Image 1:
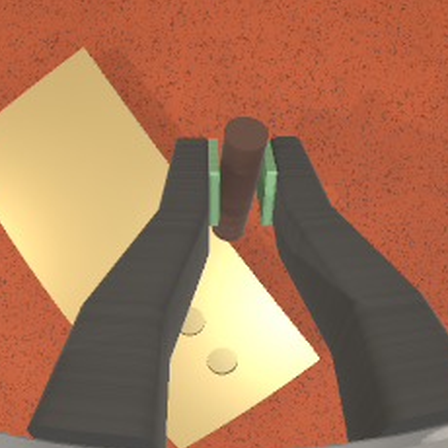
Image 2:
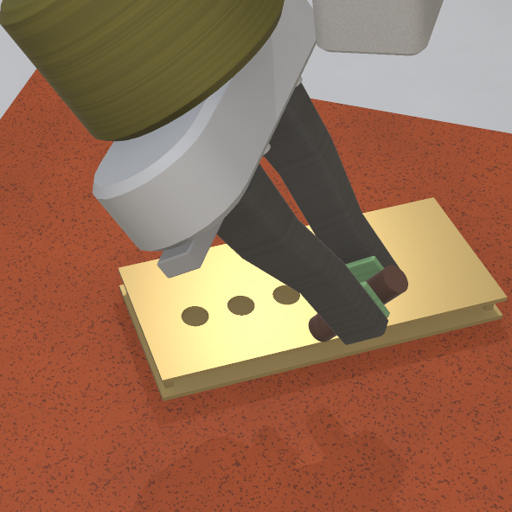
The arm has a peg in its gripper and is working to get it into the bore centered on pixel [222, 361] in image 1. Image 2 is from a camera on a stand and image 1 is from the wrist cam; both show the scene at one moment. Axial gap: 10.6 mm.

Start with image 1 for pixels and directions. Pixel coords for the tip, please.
(228, 226)
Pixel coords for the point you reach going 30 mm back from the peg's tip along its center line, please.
(241, 161)
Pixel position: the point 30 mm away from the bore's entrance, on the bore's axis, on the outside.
(227, 403)
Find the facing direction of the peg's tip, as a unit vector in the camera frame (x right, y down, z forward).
[-0.05, 0.67, 0.74]
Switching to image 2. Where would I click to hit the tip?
(320, 329)
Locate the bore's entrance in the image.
(195, 316)
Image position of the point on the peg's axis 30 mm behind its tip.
(376, 292)
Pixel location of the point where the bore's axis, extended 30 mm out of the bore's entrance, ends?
(194, 255)
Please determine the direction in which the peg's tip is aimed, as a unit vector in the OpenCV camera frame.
[-0.45, 0.47, 0.76]
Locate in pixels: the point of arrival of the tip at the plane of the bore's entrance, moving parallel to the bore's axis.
(318, 350)
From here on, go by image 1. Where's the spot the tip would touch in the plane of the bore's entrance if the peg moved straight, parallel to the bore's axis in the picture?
(226, 223)
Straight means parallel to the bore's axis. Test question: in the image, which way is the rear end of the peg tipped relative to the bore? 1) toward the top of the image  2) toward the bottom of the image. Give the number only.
1
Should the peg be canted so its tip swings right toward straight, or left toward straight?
Right
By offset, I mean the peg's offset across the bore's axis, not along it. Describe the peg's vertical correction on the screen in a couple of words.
Move it down
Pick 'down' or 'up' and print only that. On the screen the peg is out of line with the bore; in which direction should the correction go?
down
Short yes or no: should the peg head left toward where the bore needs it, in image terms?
Yes
